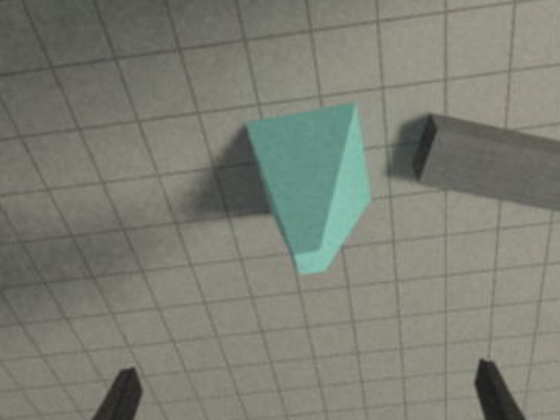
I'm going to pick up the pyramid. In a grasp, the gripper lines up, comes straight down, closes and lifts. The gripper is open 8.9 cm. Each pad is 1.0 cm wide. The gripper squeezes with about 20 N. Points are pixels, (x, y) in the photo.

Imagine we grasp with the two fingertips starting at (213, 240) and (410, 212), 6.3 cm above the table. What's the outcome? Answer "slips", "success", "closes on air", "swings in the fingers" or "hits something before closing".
success
